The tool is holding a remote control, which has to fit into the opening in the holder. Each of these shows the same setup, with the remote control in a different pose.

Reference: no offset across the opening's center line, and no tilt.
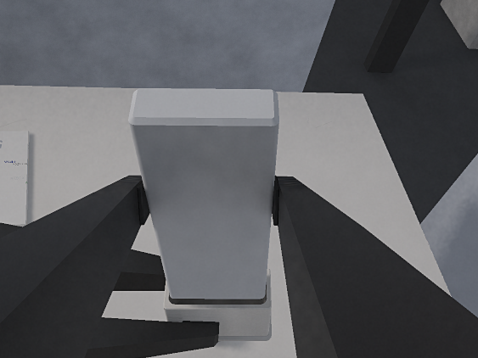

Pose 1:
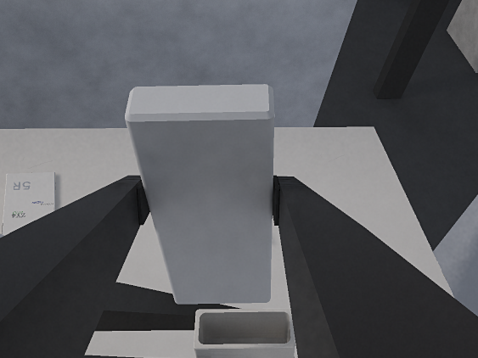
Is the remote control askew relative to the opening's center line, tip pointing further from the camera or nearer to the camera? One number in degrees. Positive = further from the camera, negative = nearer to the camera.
0
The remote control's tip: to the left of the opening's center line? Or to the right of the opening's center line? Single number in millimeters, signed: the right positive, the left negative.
-8.2
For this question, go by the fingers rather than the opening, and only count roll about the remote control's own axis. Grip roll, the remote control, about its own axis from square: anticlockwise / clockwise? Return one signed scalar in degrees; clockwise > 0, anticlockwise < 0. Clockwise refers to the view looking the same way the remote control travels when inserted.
0
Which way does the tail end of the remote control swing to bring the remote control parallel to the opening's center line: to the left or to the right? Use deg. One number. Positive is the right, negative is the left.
0
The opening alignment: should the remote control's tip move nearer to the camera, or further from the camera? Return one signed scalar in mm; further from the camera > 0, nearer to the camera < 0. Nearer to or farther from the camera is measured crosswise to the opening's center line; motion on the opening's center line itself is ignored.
-5.5
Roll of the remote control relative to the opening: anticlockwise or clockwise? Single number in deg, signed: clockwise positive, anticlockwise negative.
0
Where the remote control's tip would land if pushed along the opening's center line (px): x=226, y=318
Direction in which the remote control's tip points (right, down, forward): [0.02, 0.61, 0.79]
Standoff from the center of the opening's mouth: 25.7 mm

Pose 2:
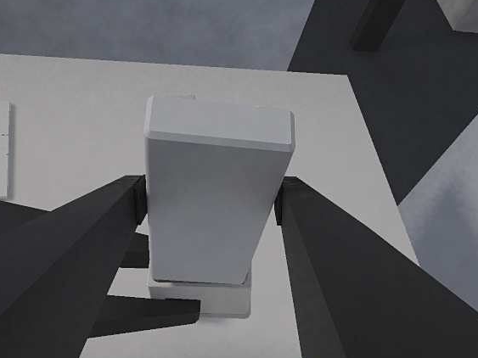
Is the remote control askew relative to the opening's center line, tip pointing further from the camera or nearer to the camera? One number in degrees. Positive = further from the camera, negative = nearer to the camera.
6
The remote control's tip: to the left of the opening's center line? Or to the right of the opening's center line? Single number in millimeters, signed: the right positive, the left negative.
-1.1
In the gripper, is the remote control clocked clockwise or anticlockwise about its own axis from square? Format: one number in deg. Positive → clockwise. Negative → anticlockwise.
1
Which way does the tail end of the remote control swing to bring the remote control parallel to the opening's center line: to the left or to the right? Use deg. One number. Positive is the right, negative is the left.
-5
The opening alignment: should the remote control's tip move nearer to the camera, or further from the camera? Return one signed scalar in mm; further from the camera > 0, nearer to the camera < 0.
2.7
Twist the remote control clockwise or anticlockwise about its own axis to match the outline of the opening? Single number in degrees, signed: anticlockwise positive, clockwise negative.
0
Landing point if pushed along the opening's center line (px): x=198, y=272
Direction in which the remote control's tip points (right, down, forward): [-0.15, 0.45, 0.88]
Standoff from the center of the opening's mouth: 4.6 mm

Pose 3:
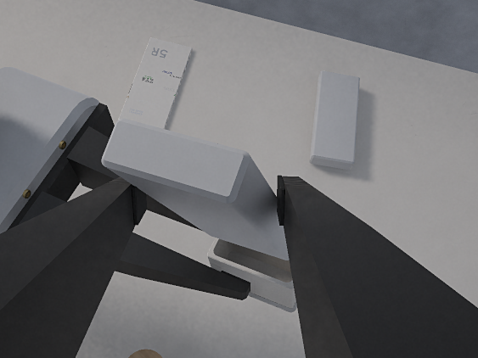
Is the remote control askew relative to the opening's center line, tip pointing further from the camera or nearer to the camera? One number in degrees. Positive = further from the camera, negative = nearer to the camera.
14
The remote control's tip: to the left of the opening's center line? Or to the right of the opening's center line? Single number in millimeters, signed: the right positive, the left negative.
-0.2
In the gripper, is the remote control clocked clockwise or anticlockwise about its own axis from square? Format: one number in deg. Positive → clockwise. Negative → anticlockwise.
20
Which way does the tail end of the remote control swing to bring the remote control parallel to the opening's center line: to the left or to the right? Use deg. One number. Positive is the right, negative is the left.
11
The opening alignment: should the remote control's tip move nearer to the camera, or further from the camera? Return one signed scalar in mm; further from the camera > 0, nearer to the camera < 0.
0.3
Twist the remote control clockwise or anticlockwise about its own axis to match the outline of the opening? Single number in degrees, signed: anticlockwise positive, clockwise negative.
-2
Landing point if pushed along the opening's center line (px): x=256, y=255
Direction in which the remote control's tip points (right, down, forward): [0.22, 0.20, 0.96]
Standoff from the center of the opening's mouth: 23.7 mm
